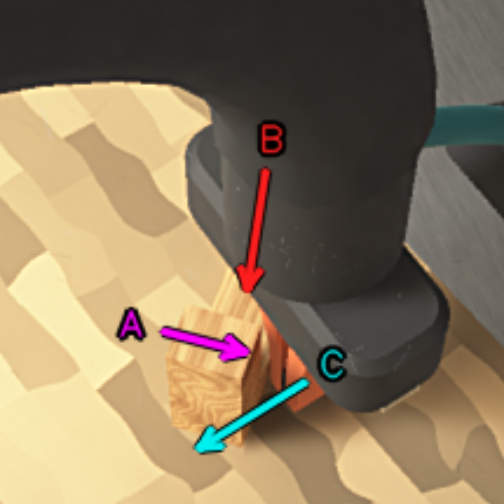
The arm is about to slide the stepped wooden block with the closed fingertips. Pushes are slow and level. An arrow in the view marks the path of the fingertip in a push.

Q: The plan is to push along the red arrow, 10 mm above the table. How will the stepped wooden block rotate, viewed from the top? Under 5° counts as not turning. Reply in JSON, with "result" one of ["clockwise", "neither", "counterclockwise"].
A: {"result": "neither"}
